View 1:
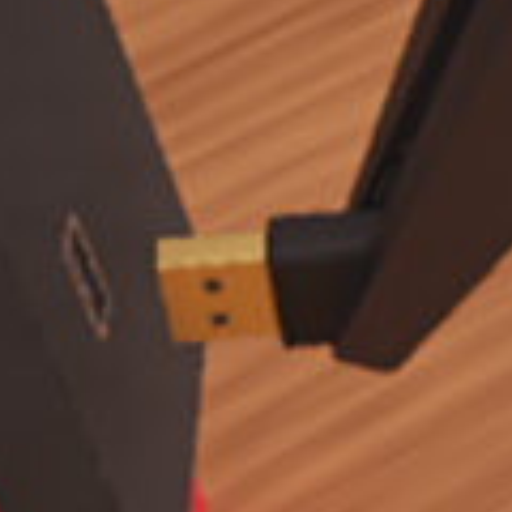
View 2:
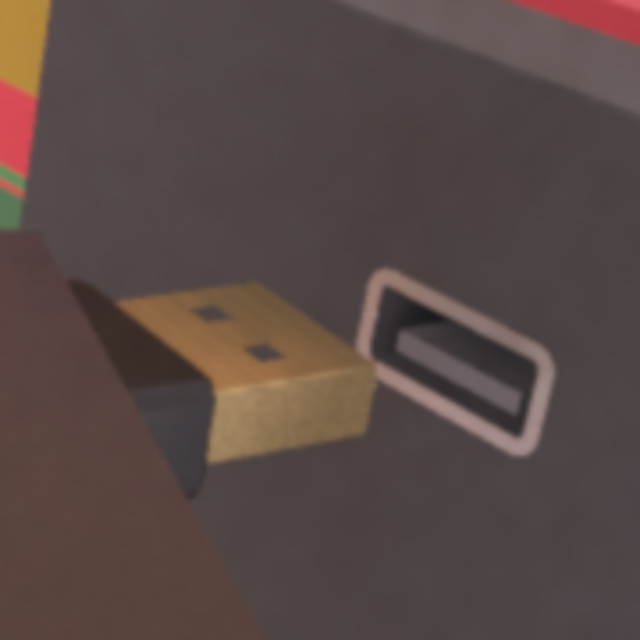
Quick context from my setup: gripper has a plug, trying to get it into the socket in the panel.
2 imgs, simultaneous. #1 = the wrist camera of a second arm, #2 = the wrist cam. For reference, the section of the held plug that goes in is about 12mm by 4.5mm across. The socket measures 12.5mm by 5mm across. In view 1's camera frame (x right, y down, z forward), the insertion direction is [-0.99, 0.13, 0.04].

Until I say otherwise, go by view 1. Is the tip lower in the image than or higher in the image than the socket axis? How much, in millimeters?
2.7 mm lower
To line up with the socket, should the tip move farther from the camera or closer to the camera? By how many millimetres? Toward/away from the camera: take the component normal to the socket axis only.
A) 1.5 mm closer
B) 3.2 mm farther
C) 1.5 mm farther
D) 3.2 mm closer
D
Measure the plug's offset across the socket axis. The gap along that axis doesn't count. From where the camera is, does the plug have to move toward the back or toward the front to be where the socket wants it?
front
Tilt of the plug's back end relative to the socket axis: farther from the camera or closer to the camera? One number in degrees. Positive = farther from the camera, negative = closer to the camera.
+6
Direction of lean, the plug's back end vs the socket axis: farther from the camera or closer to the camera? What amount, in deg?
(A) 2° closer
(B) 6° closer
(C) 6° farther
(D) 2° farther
C
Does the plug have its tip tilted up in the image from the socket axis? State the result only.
Yes
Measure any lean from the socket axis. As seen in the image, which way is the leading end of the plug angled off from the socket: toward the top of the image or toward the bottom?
top
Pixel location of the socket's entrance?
(87,277)
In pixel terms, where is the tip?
(164,292)
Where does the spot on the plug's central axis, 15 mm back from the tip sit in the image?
(301,281)
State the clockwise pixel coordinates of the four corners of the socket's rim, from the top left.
(72,220), (106,299), (101,332), (67,253)
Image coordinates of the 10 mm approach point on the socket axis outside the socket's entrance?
(177,265)
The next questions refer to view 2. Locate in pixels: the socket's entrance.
(450,359)
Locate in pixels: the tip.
(310,355)
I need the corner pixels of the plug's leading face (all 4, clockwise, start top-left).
(257,279), (381,365), (367,435), (245,345)
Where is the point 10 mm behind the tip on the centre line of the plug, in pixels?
(169,378)
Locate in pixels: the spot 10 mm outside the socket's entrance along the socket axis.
(329,384)
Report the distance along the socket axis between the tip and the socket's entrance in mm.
7.4 mm
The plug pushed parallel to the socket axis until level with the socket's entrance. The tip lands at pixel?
(398,337)
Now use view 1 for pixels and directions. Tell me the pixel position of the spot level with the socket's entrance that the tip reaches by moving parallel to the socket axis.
(99,300)
